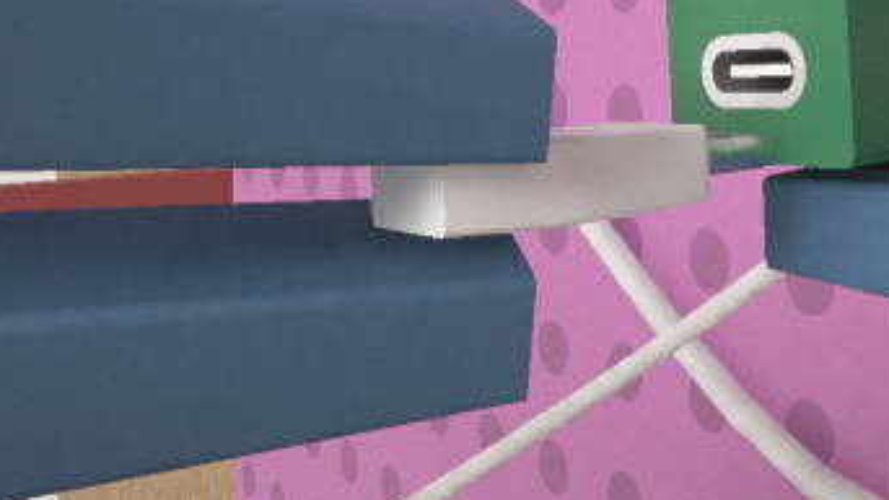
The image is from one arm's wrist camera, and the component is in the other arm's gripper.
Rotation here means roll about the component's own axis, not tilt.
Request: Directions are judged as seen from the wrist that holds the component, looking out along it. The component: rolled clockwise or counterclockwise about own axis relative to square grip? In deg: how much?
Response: counterclockwise, 12.8°
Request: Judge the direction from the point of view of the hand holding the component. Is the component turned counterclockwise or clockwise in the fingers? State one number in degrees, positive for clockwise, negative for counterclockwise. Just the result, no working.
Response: -12.8
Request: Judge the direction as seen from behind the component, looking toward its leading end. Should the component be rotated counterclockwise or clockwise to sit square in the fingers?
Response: clockwise
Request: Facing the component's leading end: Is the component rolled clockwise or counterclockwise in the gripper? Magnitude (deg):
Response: clockwise, 12.8°
